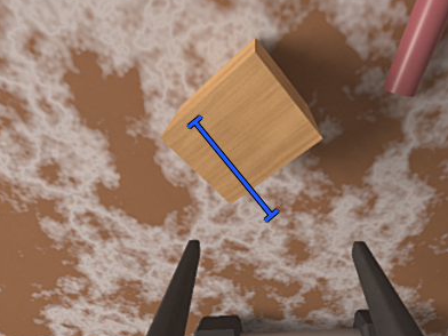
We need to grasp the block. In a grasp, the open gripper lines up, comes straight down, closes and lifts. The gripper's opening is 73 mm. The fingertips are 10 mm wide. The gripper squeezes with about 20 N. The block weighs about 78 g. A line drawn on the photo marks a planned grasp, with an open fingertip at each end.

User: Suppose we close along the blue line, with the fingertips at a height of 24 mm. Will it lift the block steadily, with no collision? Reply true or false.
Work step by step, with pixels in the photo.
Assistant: Open fingertips: (194, 121) and (271, 215)
Way in: a finger hits the block at (190, 135).
Answer: false
